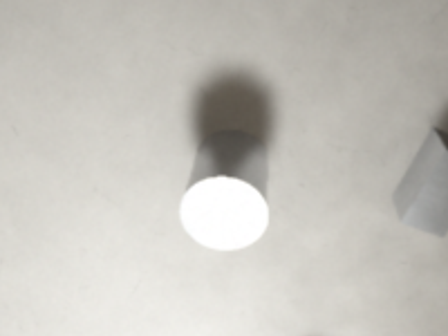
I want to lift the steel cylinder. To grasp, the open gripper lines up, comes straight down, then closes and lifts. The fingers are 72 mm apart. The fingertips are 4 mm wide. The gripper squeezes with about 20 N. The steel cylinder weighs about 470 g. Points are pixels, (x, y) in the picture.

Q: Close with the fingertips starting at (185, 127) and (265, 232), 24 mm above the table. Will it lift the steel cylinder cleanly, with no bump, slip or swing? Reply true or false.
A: true
